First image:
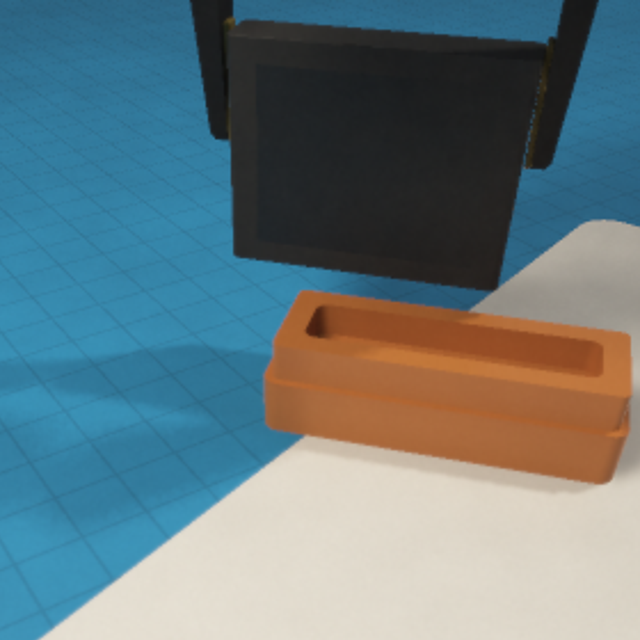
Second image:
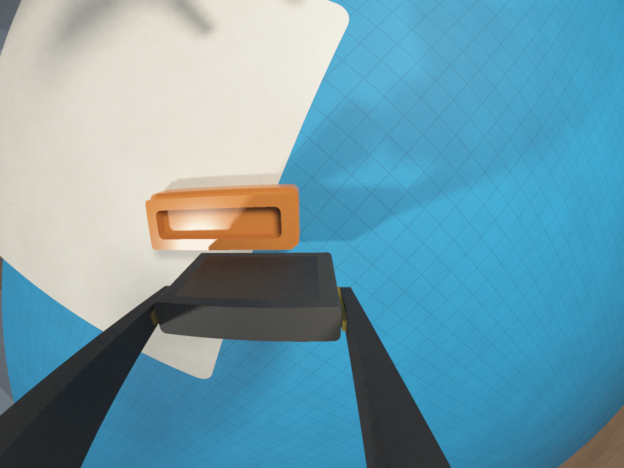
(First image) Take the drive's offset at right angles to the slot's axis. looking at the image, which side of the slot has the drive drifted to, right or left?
left
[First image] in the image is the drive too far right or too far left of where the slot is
too far left
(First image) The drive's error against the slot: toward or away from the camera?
Away
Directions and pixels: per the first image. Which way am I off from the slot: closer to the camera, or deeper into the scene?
Deeper into the scene.
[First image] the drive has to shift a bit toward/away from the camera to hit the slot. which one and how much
toward, 22.1 mm
